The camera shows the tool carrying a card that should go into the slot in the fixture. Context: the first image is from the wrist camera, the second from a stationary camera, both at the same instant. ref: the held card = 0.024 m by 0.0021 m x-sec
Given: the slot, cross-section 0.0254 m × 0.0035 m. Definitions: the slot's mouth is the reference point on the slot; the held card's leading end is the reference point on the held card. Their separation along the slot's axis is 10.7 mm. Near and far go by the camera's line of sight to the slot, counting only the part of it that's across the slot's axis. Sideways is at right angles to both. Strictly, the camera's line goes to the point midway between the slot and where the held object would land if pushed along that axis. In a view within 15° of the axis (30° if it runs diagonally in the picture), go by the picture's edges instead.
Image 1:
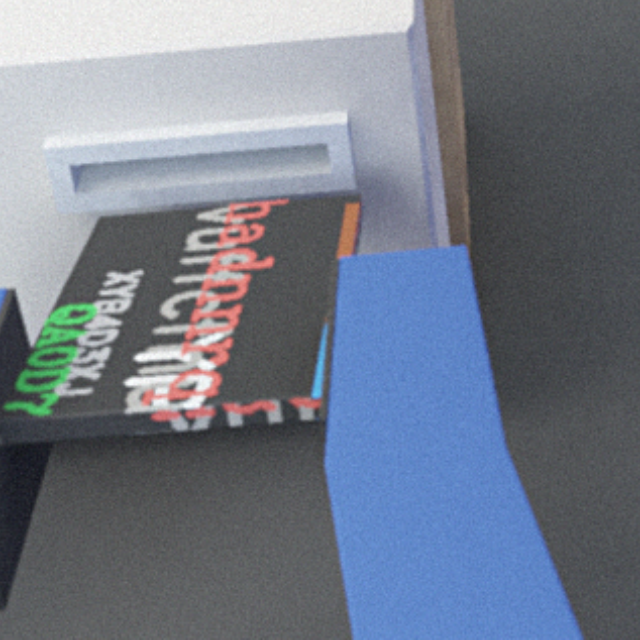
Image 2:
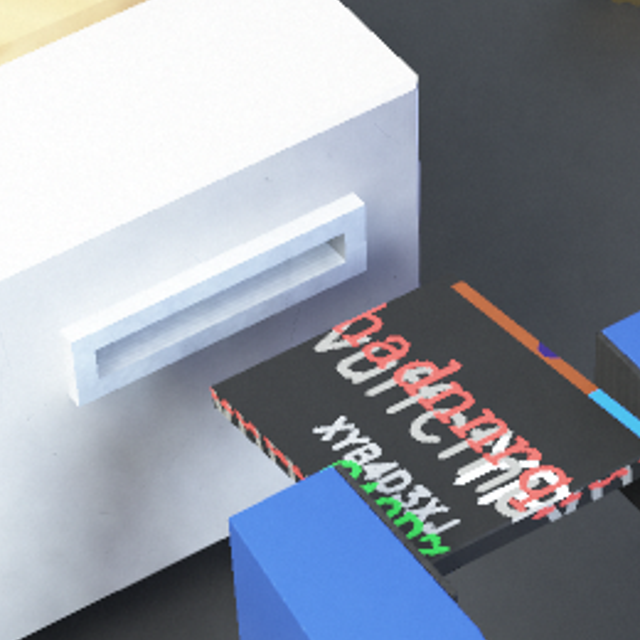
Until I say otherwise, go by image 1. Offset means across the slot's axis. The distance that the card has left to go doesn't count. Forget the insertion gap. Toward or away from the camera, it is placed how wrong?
Too much toward the camera

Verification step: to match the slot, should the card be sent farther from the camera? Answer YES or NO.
YES

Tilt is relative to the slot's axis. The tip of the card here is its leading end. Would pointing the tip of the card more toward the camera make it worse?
No

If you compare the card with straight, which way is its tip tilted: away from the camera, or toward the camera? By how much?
Away from the camera, 10 degrees

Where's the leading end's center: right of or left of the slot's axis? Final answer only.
right

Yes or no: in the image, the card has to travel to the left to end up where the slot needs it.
Yes

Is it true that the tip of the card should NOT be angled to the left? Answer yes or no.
no
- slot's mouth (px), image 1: (200, 168)
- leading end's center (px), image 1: (231, 214)
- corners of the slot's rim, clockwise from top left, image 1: (68, 165), (327, 142), (331, 172), (75, 194)
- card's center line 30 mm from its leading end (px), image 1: (168, 404)
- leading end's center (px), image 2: (332, 337)
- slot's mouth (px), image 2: (222, 305)
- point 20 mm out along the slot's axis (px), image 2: (346, 441)
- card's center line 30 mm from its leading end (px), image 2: (527, 505)
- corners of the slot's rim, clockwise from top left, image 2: (94, 350), (344, 232), (346, 261), (98, 379)
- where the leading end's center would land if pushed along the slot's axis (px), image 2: (265, 266)
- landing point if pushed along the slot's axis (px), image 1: (243, 146)
